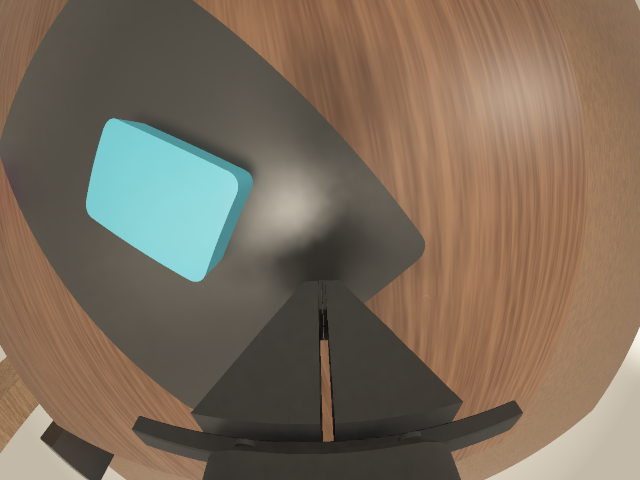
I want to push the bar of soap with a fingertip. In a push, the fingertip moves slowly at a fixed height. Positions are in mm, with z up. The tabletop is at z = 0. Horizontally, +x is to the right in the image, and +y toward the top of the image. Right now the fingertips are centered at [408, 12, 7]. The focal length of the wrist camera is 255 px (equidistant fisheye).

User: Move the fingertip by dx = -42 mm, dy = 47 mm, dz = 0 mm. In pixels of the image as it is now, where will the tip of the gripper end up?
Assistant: [227, 197]

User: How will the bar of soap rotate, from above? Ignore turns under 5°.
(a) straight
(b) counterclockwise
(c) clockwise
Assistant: b
